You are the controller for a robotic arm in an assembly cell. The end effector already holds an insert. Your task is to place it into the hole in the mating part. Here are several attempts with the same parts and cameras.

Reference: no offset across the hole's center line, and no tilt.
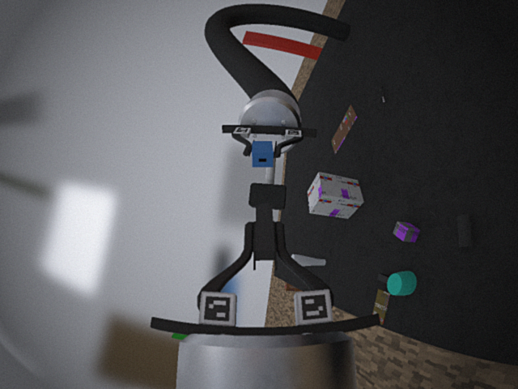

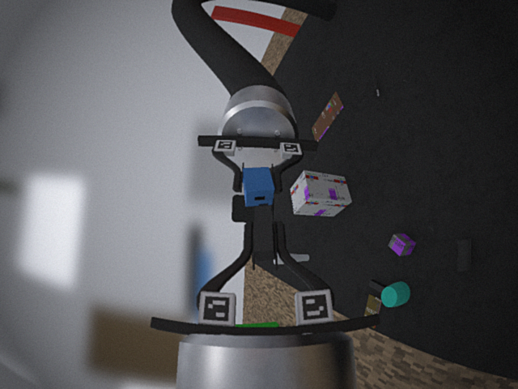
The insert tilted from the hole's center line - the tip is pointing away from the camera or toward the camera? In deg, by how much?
Away, 8°

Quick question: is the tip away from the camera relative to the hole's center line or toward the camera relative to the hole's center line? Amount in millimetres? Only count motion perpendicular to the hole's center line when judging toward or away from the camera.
Away, 0.4 mm

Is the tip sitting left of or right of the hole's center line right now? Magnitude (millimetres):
Right, 1.6 mm

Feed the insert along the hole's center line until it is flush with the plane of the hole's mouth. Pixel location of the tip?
[262, 198]

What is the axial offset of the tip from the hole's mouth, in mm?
6.0 mm

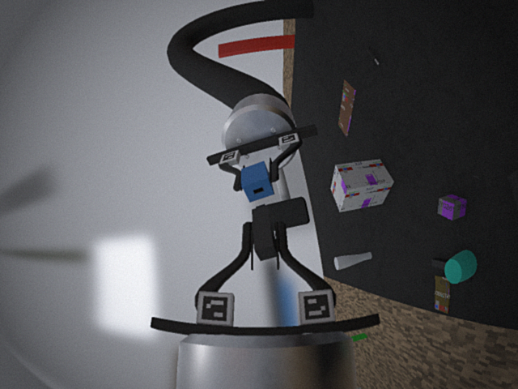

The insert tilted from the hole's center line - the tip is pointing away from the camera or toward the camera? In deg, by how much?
Away, 2°

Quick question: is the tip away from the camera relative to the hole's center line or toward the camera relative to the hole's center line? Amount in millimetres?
Away, 5.0 mm

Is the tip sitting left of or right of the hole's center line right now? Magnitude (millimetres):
Right, 0.2 mm

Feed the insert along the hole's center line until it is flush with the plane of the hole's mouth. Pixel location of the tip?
[259, 196]

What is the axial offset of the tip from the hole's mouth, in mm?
11.2 mm

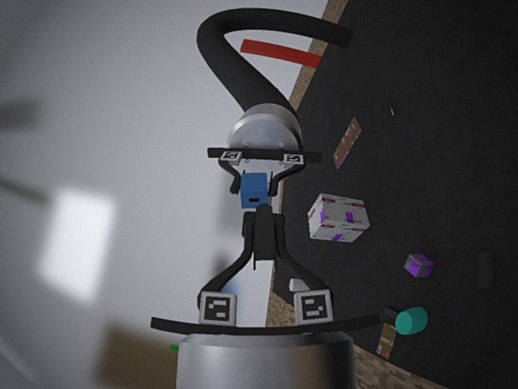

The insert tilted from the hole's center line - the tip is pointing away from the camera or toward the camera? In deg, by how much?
Toward, 2°

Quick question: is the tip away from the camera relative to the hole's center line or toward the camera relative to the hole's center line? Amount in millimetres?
Toward, 1.6 mm

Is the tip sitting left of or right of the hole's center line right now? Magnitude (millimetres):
Right, 6.4 mm

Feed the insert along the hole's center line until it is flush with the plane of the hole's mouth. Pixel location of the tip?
[263, 198]

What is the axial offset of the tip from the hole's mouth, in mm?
7.4 mm

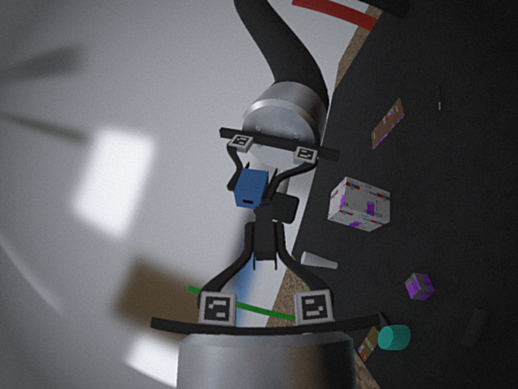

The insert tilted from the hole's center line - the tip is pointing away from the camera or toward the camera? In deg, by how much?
Away, 14°

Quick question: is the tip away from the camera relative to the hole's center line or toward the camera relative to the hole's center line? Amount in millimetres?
Toward, 3.1 mm

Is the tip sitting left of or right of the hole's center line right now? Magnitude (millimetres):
Right, 10.7 mm

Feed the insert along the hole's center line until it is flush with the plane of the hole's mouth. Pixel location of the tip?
[264, 203]

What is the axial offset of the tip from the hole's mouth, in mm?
1.1 mm
